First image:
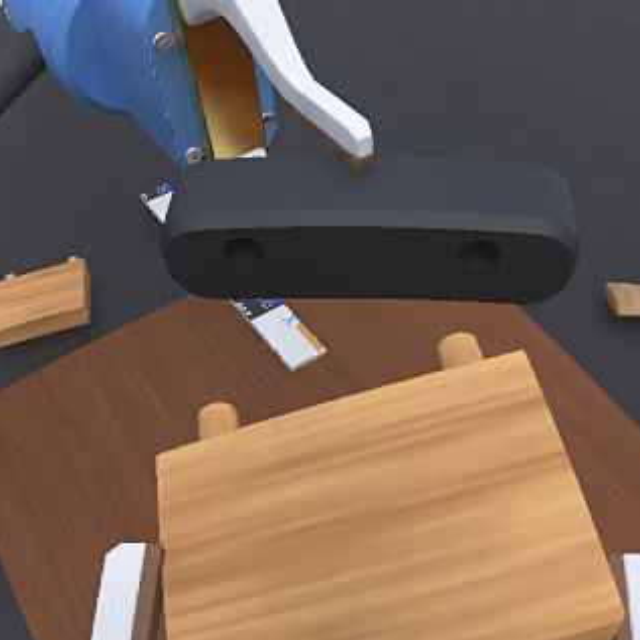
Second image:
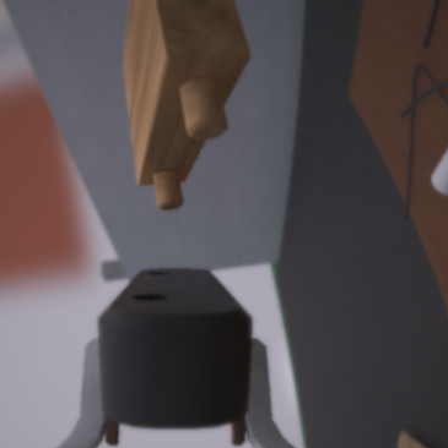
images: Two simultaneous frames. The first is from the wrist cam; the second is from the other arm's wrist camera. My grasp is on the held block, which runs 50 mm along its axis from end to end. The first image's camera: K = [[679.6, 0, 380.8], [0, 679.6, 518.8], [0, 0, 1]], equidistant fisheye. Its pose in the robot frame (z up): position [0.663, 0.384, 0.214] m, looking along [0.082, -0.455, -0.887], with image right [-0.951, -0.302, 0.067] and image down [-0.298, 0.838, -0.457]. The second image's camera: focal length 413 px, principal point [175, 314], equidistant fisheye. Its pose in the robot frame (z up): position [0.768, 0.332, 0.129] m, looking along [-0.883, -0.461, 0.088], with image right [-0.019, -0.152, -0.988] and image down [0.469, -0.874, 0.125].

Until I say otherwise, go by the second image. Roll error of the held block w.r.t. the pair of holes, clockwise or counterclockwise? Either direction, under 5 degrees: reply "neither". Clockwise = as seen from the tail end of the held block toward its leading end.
counterclockwise
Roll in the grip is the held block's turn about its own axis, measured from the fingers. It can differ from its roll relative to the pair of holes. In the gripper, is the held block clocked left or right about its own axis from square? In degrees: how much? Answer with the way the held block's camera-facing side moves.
11 degrees right
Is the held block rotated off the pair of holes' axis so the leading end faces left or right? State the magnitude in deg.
8 degrees right
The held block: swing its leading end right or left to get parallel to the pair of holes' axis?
left
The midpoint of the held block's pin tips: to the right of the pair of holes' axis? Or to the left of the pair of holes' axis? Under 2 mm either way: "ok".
right
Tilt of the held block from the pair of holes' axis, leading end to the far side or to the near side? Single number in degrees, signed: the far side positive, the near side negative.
-13
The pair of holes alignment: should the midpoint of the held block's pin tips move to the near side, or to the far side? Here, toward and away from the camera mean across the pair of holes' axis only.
far side
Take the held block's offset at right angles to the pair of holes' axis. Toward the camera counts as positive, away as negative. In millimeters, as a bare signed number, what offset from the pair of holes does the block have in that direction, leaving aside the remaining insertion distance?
3.5
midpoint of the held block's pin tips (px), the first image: [334, 377]
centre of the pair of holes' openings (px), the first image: [361, 251]
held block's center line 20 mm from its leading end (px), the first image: [357, 484]
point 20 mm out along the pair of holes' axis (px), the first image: [355, 348]
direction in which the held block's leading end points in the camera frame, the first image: [-0.20, -0.87, 0.45]
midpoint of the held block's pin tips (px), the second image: [185, 177]
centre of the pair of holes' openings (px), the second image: [158, 282]
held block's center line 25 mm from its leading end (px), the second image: [168, 76]
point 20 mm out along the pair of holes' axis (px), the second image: [158, 188]
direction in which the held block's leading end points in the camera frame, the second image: [0.14, 0.99, -0.03]
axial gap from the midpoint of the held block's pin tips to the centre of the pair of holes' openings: 0.0217 m
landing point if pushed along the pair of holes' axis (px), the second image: [185, 284]
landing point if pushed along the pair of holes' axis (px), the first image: [341, 271]
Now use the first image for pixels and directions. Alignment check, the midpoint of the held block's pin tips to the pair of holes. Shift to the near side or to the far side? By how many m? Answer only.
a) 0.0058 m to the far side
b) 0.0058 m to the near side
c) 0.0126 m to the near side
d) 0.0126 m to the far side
b
